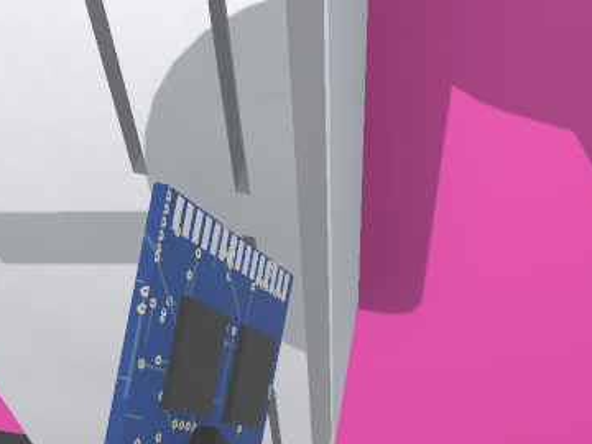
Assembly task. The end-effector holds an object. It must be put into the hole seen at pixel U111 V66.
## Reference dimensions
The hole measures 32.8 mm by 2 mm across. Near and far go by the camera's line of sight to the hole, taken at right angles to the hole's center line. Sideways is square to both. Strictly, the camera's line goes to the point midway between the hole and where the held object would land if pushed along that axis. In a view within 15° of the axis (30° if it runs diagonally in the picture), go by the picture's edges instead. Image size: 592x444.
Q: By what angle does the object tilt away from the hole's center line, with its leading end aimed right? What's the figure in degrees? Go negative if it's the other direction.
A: -7
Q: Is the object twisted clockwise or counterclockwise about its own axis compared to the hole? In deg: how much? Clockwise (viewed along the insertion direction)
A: Counterclockwise, 15°
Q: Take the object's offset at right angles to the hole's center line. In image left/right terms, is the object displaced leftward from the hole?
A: No
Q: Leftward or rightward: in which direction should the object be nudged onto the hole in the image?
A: Leftward
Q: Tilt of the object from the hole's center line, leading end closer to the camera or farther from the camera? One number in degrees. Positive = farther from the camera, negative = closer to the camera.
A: -28
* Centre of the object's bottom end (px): (235,236)
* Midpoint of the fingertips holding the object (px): (189,437)
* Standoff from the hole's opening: 17.2 mm
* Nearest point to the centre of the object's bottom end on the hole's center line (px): (69,165)
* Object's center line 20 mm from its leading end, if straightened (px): (199,368)
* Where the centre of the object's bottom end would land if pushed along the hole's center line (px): (261,140)
